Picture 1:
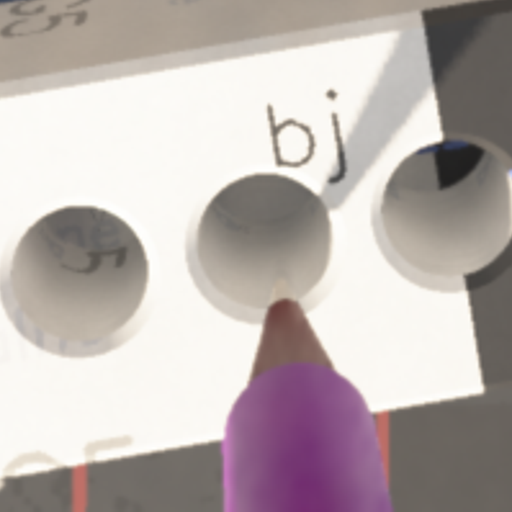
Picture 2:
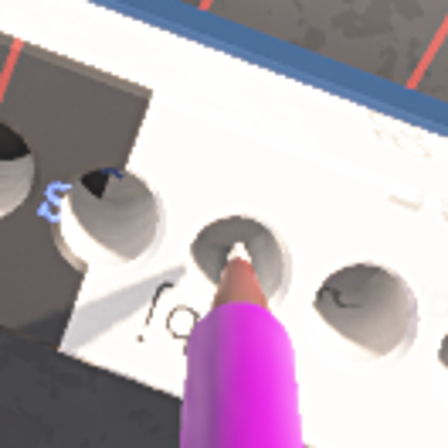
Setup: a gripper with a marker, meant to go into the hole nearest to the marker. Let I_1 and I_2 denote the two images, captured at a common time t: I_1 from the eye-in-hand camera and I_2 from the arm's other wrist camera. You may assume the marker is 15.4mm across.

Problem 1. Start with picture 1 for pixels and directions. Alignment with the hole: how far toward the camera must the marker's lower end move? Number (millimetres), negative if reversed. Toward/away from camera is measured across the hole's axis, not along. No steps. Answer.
4
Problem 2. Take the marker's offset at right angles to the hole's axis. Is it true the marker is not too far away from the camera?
No
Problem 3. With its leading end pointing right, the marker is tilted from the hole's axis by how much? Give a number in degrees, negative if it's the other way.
-2
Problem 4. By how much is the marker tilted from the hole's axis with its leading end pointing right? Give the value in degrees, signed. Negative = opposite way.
-2
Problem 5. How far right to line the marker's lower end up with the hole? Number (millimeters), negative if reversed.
-2
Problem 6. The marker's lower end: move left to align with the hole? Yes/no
yes
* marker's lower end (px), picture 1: [281, 285]
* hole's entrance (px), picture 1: [265, 245]
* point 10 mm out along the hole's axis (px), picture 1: [266, 283]
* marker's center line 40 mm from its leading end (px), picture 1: [303, 473]
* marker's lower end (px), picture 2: [238, 247]
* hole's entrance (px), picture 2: [235, 269]
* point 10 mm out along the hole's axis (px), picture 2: [237, 299]
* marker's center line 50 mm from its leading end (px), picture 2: [241, 425]
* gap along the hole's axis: 2 mm
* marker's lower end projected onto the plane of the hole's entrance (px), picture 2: [237, 243]
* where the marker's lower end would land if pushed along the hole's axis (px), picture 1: [280, 278]
